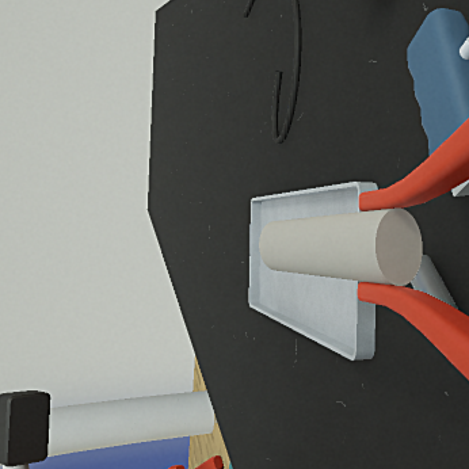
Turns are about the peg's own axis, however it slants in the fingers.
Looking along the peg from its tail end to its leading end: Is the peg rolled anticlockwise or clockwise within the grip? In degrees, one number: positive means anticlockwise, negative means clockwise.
4
